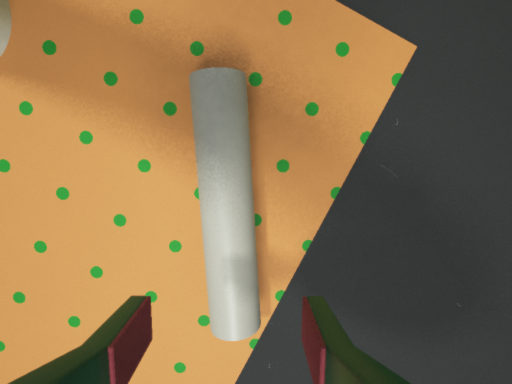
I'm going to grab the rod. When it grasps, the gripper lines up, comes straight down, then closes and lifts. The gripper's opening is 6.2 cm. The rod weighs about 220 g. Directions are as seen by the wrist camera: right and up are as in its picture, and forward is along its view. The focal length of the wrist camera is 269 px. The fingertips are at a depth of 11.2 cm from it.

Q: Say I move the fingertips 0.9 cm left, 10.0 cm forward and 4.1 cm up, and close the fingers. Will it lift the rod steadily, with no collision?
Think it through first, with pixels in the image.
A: Open fingertips: [189, 206] and [268, 206]
Their height above the table: 1.2 cm
Way in: clear.
The fingers overlap it by 2.8 cm from their tips.
Width at the pads: 4.0 cm
Once gripped, the pads press on it head-on.
Weight: about 220 g
Center of mass: [227, 207], 0.0 cm horizontally from the middle of where it's gripped
The pads can hold that.
Answer: Yes

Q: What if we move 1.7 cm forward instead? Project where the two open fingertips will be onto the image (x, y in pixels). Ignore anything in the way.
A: [165, 301] and [295, 301]

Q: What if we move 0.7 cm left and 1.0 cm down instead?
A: [134, 342] and [284, 342]

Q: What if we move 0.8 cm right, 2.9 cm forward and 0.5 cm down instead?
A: [189, 301] and [308, 302]

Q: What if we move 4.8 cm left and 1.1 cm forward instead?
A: [54, 306] and [191, 306]

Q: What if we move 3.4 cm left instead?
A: [69, 317] and [219, 317]

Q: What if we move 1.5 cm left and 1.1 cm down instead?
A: [116, 344] and [266, 343]

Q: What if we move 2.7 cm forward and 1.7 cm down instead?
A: [172, 325] and [292, 325]

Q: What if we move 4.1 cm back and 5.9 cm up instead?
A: [92, 163] and [327, 165]
